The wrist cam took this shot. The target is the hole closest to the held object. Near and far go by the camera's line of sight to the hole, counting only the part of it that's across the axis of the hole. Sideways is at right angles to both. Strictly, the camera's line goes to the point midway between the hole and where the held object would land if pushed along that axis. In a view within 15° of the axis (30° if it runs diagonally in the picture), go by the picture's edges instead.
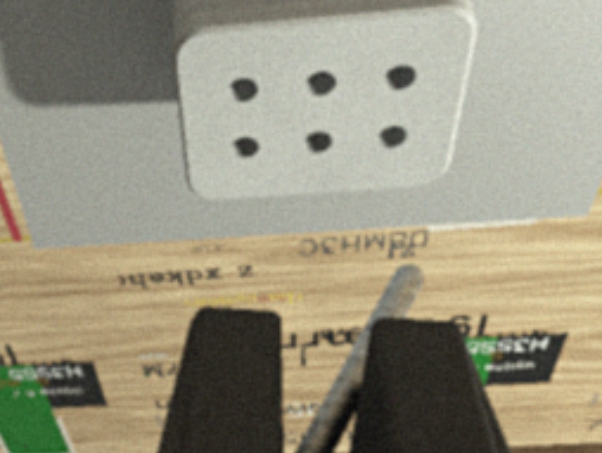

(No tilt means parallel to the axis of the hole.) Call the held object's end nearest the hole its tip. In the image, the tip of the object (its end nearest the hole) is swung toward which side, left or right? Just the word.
right

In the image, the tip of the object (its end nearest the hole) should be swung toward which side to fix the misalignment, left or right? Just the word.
left

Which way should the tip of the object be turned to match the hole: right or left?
Left
